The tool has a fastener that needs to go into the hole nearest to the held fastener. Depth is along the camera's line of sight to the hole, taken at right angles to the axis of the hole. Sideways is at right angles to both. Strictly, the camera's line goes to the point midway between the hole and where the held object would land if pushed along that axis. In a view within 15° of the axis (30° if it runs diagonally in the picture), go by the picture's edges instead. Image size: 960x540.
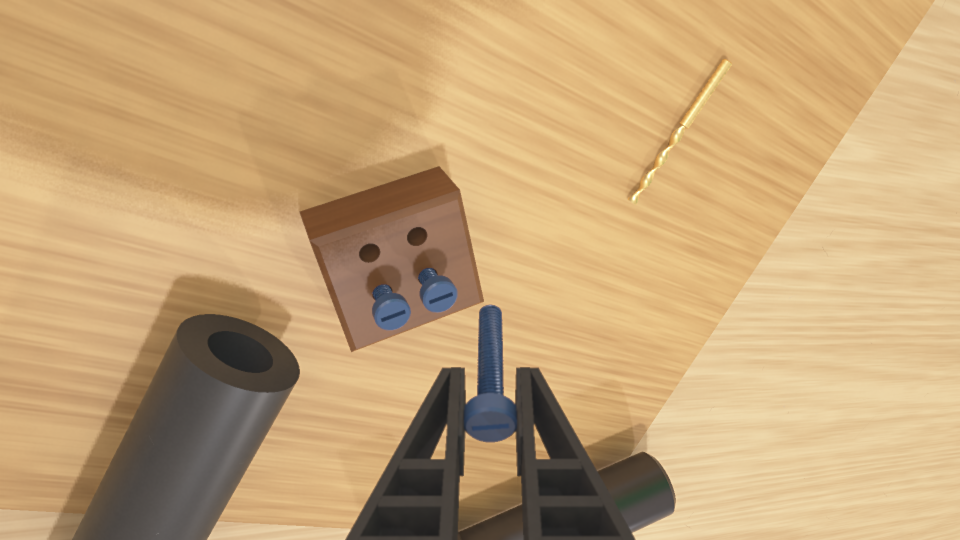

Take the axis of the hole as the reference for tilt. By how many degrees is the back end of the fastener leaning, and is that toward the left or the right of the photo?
23°, toward the left.
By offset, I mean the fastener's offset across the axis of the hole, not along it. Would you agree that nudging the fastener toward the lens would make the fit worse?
Yes
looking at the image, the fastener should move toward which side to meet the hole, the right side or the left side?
the left side
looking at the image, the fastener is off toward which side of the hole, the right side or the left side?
the right side
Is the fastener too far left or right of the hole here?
right
